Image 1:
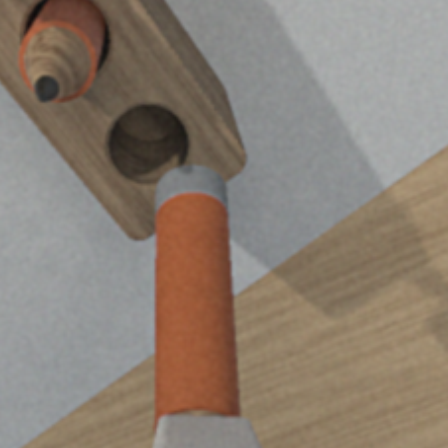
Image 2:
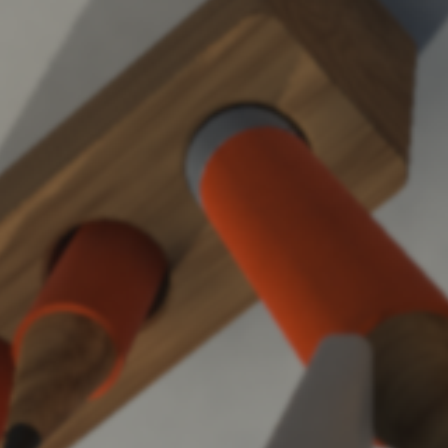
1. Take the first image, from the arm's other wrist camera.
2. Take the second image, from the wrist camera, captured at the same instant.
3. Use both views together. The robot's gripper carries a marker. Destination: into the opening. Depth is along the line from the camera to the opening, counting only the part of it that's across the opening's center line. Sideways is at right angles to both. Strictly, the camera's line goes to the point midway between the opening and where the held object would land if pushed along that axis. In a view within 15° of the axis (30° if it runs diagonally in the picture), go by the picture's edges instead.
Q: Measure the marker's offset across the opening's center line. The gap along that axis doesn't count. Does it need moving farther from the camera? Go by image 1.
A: No.
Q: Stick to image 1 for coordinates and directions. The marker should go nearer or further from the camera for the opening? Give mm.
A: Nearer, 3.9 mm.
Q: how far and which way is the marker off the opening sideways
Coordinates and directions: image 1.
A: 10.0 mm right
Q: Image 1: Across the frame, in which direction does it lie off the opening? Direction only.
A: right
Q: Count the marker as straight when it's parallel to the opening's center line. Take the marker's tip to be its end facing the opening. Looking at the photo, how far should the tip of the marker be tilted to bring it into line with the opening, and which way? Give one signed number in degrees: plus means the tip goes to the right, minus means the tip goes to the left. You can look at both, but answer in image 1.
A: -2°
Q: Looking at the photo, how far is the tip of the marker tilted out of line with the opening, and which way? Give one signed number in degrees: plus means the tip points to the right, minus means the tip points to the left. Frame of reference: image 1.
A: 2°
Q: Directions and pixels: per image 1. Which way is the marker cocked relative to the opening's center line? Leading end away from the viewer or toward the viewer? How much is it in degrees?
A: 23 deg toward
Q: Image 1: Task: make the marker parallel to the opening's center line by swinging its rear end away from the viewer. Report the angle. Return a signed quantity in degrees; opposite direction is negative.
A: -23
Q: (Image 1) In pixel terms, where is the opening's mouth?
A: [148, 146]
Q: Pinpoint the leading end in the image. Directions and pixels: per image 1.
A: [191, 190]
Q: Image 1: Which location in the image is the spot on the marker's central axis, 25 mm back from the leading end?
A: [193, 266]
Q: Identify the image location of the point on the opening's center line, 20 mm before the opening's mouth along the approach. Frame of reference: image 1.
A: [148, 170]
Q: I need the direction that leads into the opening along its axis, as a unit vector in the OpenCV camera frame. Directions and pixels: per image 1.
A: [0.00, -0.55, 0.83]
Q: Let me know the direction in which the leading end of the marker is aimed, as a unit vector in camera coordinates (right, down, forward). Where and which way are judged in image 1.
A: [0.01, -0.83, 0.56]
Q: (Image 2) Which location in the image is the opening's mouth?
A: [250, 163]
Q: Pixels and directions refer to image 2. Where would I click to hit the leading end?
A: [241, 160]
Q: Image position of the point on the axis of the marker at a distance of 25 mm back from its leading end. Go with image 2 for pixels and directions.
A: [289, 222]
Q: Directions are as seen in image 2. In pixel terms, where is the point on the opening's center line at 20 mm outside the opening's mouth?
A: [232, 211]
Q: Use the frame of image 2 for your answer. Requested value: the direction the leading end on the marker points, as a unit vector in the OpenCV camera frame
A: [-0.39, -0.26, 0.88]
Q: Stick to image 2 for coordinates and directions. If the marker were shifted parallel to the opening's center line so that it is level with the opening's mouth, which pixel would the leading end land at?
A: [263, 105]
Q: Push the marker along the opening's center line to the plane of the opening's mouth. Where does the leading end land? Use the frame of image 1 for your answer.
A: [187, 158]
